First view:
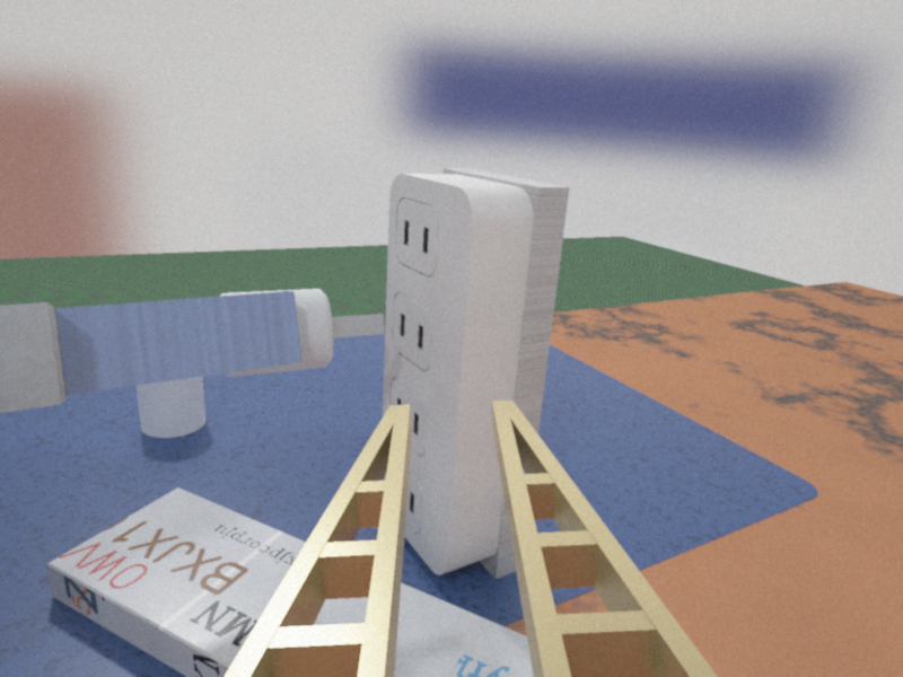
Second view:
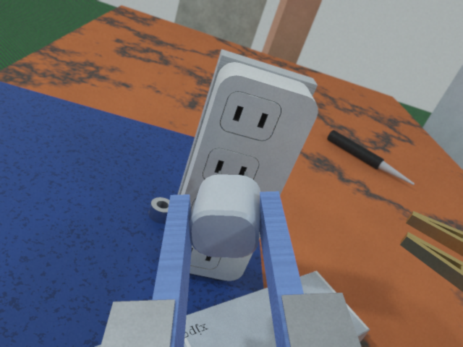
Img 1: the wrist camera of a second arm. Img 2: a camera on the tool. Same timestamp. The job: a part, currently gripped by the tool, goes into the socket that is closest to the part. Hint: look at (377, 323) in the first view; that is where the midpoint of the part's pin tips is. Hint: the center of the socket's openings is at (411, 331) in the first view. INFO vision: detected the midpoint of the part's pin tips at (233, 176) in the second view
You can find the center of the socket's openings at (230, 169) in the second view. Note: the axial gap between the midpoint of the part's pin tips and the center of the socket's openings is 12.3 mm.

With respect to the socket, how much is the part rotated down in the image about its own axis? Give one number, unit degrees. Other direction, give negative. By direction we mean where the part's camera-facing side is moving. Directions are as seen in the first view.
-19

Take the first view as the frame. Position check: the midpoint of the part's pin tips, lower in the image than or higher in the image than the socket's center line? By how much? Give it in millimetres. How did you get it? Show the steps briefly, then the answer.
Tip at (377, 323), socket at (411, 331)
Gap along the axis ≈ 12.3 mm
Pushed straight in, it lands at (411, 319)
Its miss has a component of 11.1 px up in the image
Scale that way ≈ 3.02 px/mm
Offset = 11.1 / 3.02 = 3.7 mm
=> 3.7 mm higher

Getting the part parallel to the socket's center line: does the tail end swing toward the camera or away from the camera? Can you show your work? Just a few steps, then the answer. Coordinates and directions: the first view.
Tip at (377, 323)
20 mm back along its center line: (315, 328)
If it were straight, that would be at (317, 331)
The difference has a component of 2.5 px away from the camera
At about 1.07 px/mm, that's 2.5 / 1.07 = 2.3 mm
Its tail end leans asin(2.3 / 20) = 7° that way, so its tip points toward the camera
=> toward

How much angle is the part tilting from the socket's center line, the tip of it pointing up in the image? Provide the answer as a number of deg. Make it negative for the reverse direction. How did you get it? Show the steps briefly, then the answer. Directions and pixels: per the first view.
Tip at (377, 323)
20 mm back along its center line: (315, 328)
If it were straight, that would be at (317, 331)
The difference has a component of 3.2 px up in the image
At about 3.28 px/mm, that's 3.2 / 3.28 = 1.0 mm
Its tail end leans asin(1.0 / 20) = 3° that way, so its tip points down in the image
=> -3
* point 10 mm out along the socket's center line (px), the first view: (384, 334)
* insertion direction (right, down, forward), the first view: [0.85, -0.12, 0.51]
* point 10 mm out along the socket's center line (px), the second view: (231, 180)
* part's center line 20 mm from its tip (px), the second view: (229, 198)
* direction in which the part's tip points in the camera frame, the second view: [0.09, -0.49, 0.87]
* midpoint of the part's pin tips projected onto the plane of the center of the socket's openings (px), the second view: (232, 163)

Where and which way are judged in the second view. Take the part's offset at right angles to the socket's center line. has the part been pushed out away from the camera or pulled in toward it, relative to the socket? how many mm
pulled in toward the camera, 3.7 mm

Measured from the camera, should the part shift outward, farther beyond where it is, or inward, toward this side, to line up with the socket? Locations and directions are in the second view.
Outward

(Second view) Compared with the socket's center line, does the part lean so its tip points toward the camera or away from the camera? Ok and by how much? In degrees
3 degrees away
